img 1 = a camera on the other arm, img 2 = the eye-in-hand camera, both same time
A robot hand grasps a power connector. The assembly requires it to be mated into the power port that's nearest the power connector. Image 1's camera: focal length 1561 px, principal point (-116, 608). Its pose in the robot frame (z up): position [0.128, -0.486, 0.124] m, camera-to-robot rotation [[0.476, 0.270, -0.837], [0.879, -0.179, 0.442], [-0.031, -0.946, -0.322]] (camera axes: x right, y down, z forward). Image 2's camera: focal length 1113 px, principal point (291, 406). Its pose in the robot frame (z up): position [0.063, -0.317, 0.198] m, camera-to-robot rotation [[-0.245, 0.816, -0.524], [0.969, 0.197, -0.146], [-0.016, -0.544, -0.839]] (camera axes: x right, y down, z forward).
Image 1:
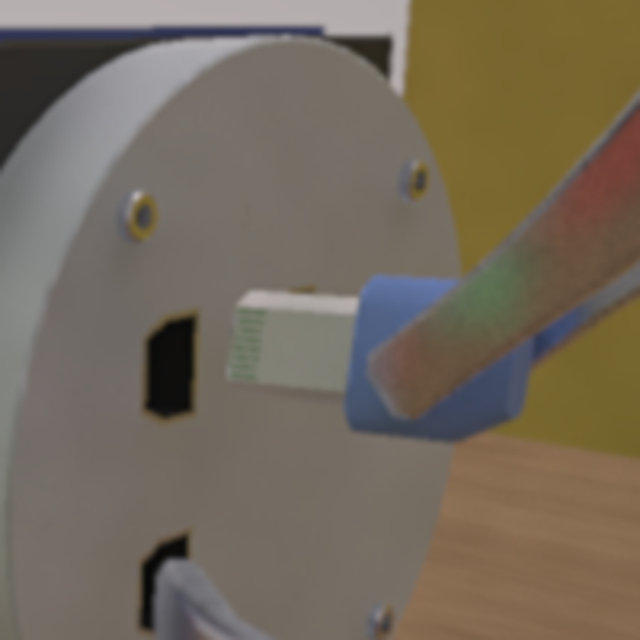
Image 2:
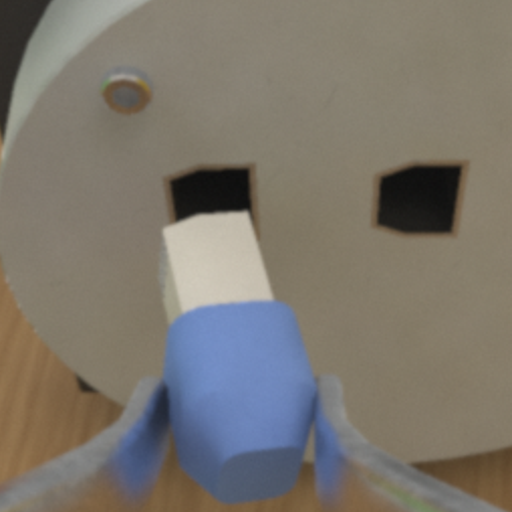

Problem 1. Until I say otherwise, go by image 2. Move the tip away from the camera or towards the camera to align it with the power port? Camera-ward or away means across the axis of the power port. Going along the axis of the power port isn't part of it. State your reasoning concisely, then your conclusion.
Image 2: tip at (201, 249), power port at (212, 203)
Image 1: tip at (245, 343), power port at (170, 369)
Let g be the gap along the axis, d the offset away from image 2's camera, and s the offset to the right in image 2
s ≈ -1.2 mm
In image 2 it looks 5.7 mm out along the axis: 0.73 g + 0.68 d = 5.7
In image 1 it looks -4.4 mm across the axis (down is positive): 0.99 d - 0.11 s = -4.4
Solving: g = 12.1 mm, d = -4.6 mm
Answer: away
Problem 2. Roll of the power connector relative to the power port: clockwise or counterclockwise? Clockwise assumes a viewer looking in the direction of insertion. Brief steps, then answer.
Across its tip, its midline runs from (160, 252) to (241, 245)
Matched to the power port, that would run from (160, 257) to (241, 241)
So it's rolled about 10° clockwise
Answer: clockwise
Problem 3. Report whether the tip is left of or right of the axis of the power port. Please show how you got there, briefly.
Tip at (201, 249), power port at (212, 203)
Gap along the axis ≈ 12.1 mm
Pushed straight in, it lands at (204, 179)
Its miss has a component of 9.0 px left
Scale that way ≈ 7.48 px/mm
Offset = 9.0 / 7.48 = 1.2 mm
Answer: left
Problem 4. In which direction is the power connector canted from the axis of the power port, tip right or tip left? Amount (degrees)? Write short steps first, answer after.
Tip at (201, 249)
30 mm back along its center line: (252, 450)
If it were straight, that would be at (191, 454)
The difference has a component of 61.3 px right
At about 8.92 px/mm, that's 61.3 / 8.92 = 6.9 mm
Its rear end leans asin(6.9 / 30) = 13° that way, so its tip points left
Answer: 13° left
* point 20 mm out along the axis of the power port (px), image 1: (300, 386)
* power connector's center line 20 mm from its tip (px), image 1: (404, 357)
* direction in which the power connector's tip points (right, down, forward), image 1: [-0.83, -0.17, 0.53]
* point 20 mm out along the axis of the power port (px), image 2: (207, 321)
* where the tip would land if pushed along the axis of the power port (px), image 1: (168, 334)
